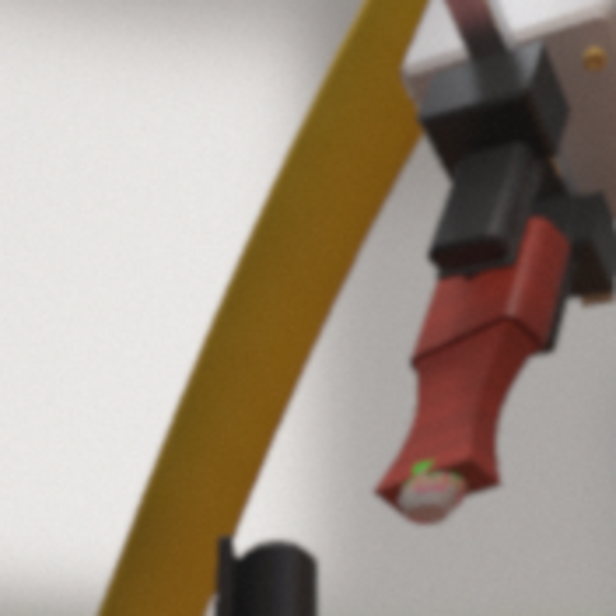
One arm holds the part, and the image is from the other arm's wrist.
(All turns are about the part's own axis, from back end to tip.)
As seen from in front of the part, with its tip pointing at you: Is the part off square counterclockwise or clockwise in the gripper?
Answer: Counterclockwise
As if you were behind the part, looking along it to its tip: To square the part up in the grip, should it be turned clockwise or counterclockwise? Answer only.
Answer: Counterclockwise
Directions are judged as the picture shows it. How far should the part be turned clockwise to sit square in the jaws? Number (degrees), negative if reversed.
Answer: 18
